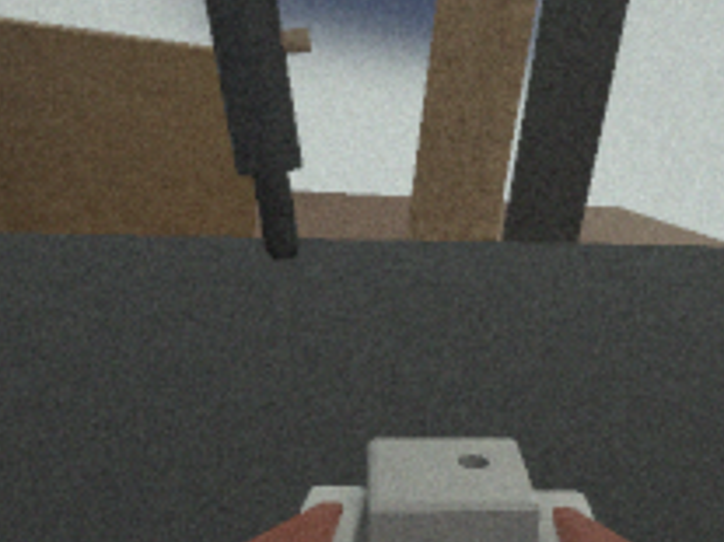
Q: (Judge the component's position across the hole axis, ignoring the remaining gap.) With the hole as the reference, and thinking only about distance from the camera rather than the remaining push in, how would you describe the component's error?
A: Closer to the camera than the target
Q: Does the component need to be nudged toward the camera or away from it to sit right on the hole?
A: Away from it
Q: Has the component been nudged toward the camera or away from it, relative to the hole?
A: Toward it
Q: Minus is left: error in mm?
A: -24 mm
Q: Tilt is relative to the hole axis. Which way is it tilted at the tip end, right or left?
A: right
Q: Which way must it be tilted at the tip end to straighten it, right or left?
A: left
